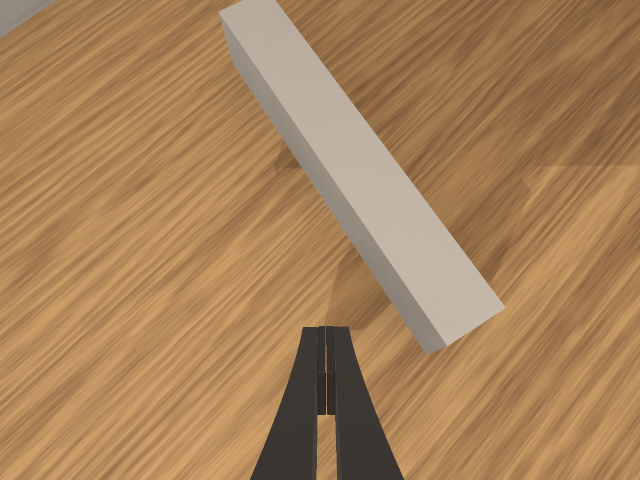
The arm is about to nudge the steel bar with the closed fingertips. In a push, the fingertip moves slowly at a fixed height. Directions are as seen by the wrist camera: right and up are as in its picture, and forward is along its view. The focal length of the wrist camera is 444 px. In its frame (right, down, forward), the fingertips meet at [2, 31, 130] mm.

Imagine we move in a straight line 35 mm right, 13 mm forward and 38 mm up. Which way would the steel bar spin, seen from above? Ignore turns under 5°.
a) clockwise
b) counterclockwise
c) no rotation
b
